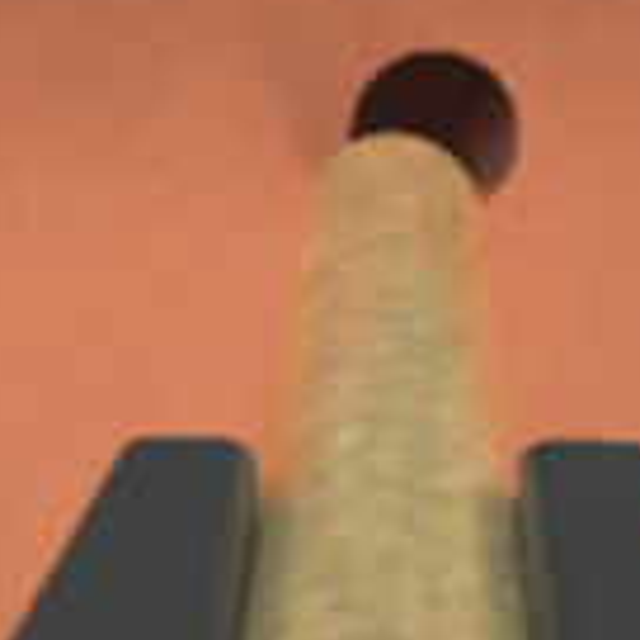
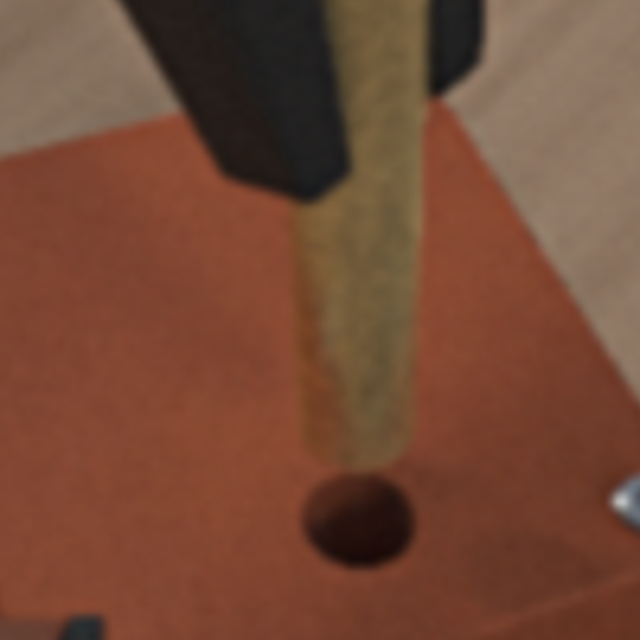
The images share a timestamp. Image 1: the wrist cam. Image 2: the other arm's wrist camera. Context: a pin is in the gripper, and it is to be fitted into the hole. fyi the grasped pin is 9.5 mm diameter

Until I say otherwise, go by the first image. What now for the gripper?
Swing the pin's tail end 7 degrees up in the image, pivoting on its tip. Shift the pin 2.7 mm right and 3.0 mm up in the image. Then guide it straight in.

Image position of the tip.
(391, 223)

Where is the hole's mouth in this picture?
(434, 134)

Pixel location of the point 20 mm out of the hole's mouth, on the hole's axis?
(455, 227)

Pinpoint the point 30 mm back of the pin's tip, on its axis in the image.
(387, 521)

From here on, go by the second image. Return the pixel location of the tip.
(356, 425)

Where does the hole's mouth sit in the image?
(359, 520)

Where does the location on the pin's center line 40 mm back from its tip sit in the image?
(352, 4)

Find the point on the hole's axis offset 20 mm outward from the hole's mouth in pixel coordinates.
(377, 369)

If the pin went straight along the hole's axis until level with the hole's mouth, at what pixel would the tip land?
(350, 481)

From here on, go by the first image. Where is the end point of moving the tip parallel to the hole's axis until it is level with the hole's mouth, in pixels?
(387, 187)

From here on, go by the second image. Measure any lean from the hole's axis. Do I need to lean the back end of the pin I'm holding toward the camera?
Yes.

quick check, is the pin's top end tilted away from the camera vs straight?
yes
